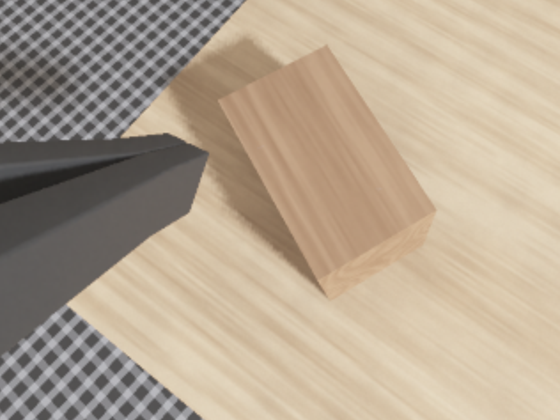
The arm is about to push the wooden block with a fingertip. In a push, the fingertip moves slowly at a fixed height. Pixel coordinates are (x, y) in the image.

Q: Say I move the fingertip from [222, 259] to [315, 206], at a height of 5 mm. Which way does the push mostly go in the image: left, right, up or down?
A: right

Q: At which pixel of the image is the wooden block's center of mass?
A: [328, 178]

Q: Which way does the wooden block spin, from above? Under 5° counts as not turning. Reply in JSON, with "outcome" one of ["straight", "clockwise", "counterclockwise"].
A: {"outcome": "straight"}
